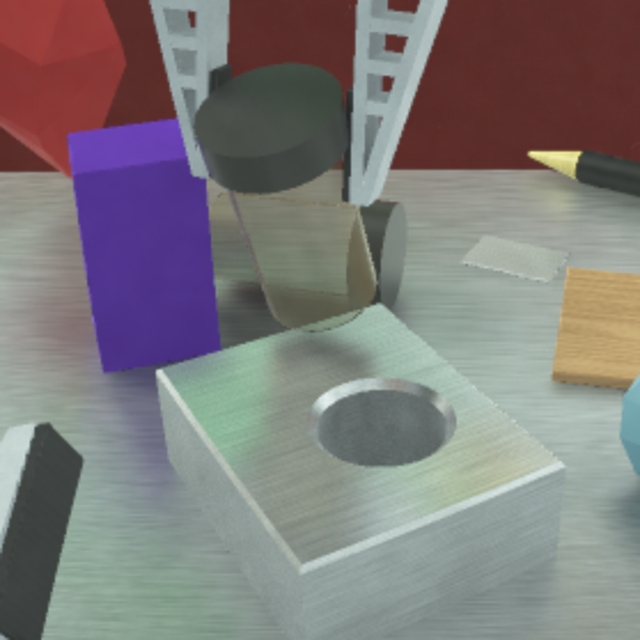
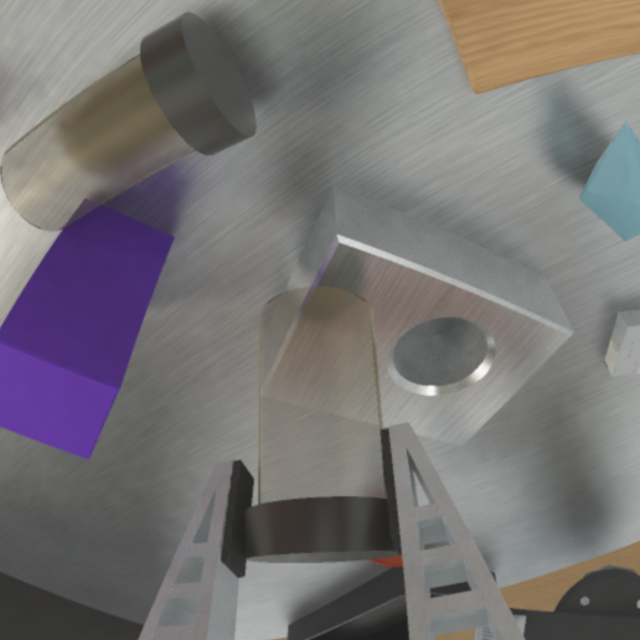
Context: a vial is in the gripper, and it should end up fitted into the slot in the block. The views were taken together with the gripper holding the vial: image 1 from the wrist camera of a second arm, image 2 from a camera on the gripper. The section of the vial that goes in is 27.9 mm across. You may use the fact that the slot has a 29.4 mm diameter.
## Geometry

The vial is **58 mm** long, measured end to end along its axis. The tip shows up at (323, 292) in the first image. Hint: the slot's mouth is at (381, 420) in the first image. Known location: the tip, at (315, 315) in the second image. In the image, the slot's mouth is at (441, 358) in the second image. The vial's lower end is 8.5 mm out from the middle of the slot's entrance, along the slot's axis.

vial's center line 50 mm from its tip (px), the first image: (275, 137)
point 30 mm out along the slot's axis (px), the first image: (380, 304)
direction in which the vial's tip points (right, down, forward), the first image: [0.11, 0.70, 0.70]
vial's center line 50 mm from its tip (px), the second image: (324, 520)
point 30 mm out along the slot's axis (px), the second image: (460, 441)
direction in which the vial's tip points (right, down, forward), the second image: [-0.04, -0.94, 0.35]
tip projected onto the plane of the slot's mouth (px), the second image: (315, 294)
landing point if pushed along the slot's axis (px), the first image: (324, 321)
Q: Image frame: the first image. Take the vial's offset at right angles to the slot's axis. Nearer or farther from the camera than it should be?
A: farther
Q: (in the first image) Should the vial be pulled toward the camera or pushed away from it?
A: pulled
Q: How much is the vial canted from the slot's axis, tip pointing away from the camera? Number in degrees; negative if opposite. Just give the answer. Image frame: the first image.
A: +15
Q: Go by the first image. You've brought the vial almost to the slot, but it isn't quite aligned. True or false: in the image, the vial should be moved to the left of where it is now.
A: False
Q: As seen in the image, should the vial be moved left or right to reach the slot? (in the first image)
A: Right
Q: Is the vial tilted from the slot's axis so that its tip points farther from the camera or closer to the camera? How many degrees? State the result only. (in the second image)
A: closer, 18°
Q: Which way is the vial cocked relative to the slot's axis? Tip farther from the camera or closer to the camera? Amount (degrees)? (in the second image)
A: closer, 18°
